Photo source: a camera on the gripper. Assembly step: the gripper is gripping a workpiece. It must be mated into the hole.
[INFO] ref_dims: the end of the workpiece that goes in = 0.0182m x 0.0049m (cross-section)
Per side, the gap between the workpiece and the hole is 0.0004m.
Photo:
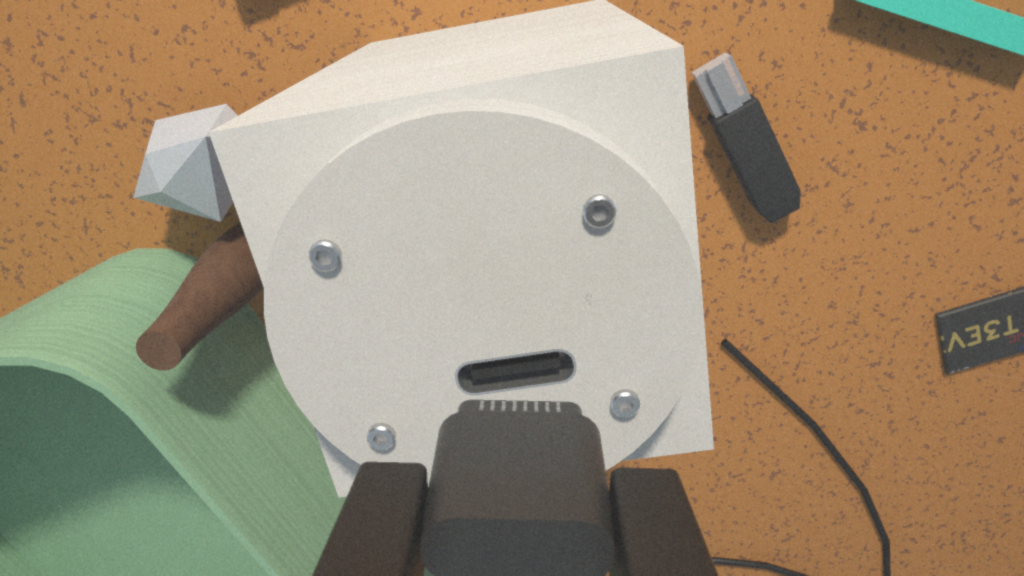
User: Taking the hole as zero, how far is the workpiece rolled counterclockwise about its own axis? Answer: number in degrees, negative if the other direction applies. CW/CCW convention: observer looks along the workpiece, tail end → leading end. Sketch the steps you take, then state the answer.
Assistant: Across its leading end, its midline runs from [457, 412] to [582, 414]
Matched to the hole, that would run from [459, 421] to [581, 405]
So it's rolled about 11° clockwise
Answer: -11
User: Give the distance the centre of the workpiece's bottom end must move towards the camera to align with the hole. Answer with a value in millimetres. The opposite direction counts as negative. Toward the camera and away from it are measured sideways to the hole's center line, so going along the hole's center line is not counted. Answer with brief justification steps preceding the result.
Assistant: Leading end at [519, 413], hole at [515, 372]
Gap along the axis ≈ 12.3 mm
Pushed straight in, it lands at [520, 369]
Its miss has a component of 3.2 px closer to the camera
Scale that way ≈ 5.3 px/mm
Offset = 3.2 / 5.3 = 0.6 mm
Answer: -0.6
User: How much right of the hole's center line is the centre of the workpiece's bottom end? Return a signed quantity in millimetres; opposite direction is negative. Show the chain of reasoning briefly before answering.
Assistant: Leading end at [519, 413], hole at [515, 372]
Gap along the axis ≈ 12.3 mm
Pushed straight in, it lands at [520, 369]
Its miss has a component of 5.2 px right
Scale that way ≈ 6.18 px/mm
Offset = 5.2 / 6.18 = 0.8 mm
Answer: 0.8
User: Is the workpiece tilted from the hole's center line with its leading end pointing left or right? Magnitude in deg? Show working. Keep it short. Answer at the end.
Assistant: Leading end at [519, 413]
20 mm back along its center line: [517, 509]
If it were straight, that would be at [517, 509]
The difference has a component of 0.0 px left
At about 8.28 px/mm, that's 0.0 / 8.28 = 0.0 mm
Its tail end leans asin(0.0 / 20) = 0° that way
Answer: 0 degrees
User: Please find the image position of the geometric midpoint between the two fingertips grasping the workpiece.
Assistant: [518, 506]
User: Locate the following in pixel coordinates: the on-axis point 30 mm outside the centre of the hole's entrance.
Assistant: [511, 500]
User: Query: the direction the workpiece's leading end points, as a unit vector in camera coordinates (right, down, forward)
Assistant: [0.02, -0.42, 0.91]
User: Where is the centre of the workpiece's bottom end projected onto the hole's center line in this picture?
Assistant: [513, 416]
